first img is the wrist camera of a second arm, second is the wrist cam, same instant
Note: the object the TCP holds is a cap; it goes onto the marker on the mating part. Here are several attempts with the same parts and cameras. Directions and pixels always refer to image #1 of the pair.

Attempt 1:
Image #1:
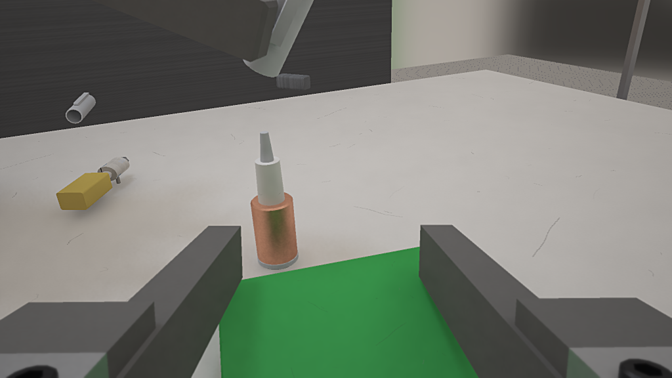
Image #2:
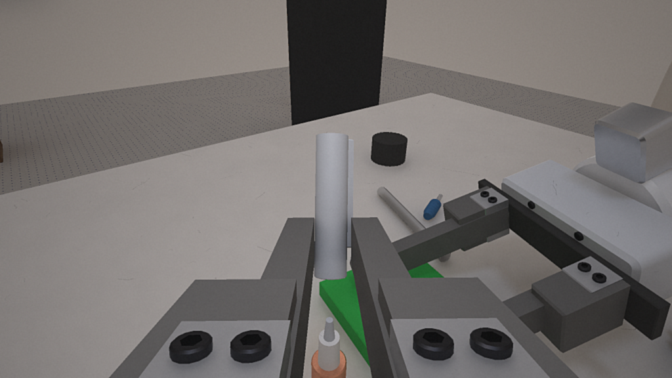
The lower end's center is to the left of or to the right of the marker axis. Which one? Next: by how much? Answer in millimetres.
Right, 1.3 mm
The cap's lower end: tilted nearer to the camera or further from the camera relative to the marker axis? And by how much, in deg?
Further, 14 degrees
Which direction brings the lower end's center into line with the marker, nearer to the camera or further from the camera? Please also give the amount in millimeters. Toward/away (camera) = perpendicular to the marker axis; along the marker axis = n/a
Further, 0.7 mm
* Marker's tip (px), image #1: [264, 132]

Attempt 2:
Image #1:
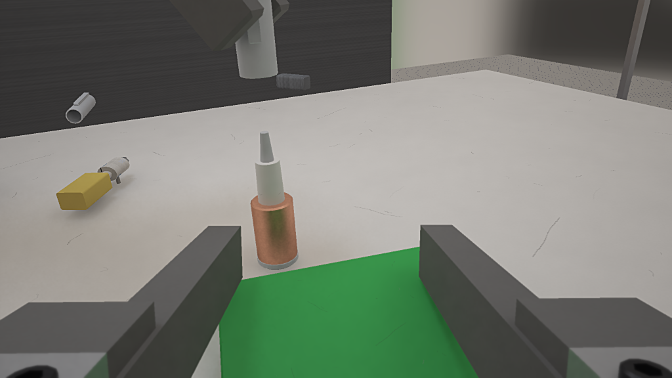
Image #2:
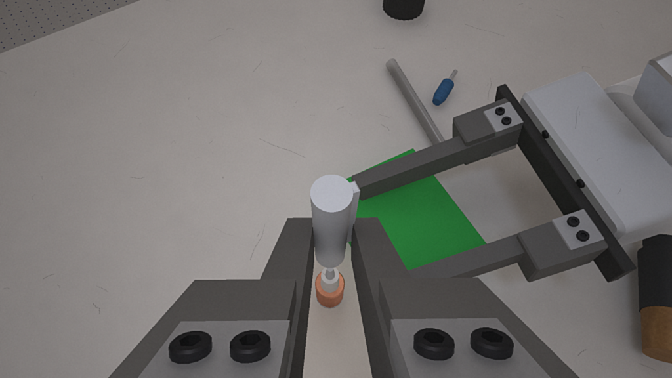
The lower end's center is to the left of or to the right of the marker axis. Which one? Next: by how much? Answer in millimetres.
Right, 0.4 mm
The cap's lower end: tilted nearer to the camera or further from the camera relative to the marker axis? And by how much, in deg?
0 degrees
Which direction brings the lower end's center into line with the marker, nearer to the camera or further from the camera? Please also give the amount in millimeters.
Nearer, 0.1 mm
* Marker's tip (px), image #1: [264, 132]

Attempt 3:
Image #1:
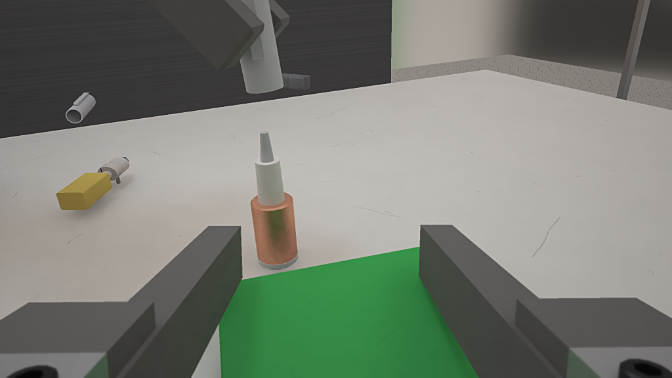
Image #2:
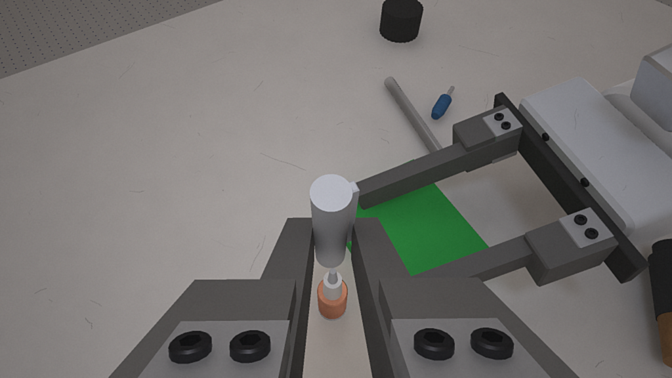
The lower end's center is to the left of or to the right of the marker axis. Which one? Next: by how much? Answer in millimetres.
Right, 2.1 mm
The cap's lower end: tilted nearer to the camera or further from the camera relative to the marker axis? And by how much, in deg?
Nearer, 2 degrees
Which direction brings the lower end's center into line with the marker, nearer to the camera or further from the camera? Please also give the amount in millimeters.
Nearer, 0.5 mm
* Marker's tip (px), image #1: [264, 132]

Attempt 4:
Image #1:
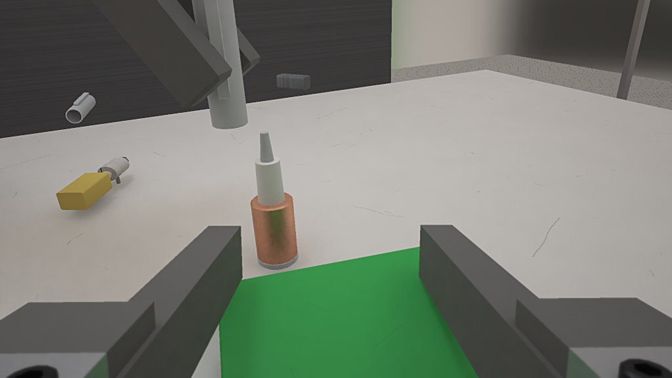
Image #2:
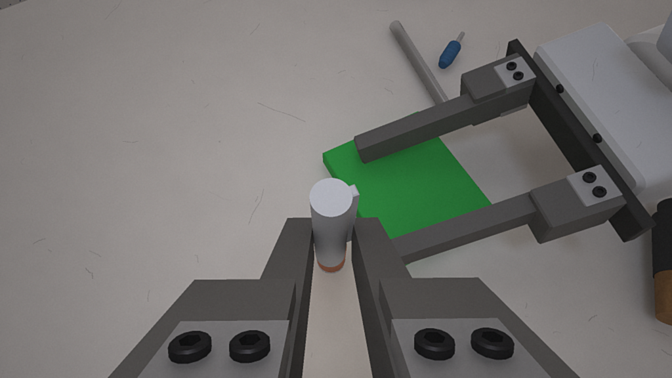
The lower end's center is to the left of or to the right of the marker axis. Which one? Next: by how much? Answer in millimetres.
Left, 11.8 mm
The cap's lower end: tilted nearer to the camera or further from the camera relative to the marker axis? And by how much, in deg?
0 degrees
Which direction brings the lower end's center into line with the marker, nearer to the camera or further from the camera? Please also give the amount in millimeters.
Nearer, 6.3 mm
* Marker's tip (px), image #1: [264, 132]

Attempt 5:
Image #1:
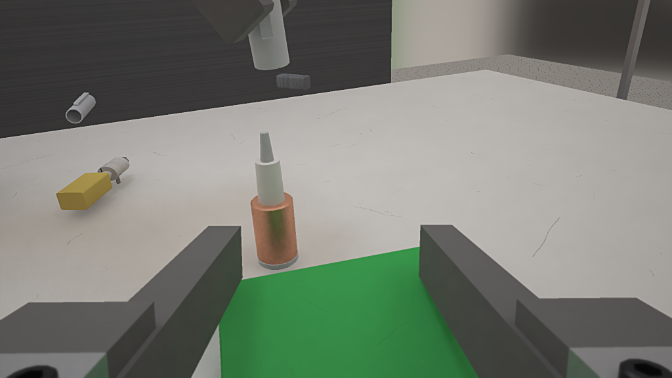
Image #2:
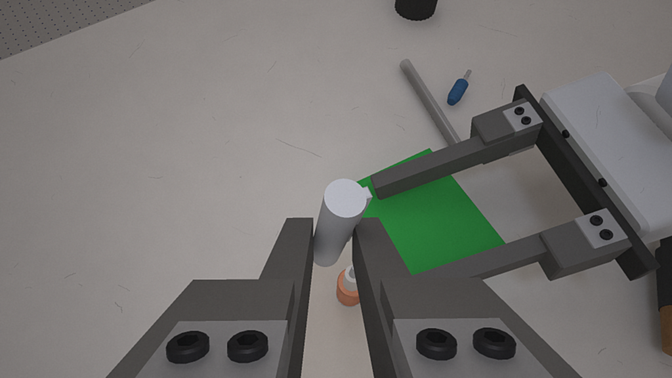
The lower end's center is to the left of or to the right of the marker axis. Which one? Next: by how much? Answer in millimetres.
Right, 5.6 mm
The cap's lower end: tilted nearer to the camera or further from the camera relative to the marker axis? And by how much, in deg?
Further, 6 degrees
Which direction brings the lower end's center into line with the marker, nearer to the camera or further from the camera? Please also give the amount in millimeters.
Nearer, 13.7 mm
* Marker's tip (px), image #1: [264, 132]
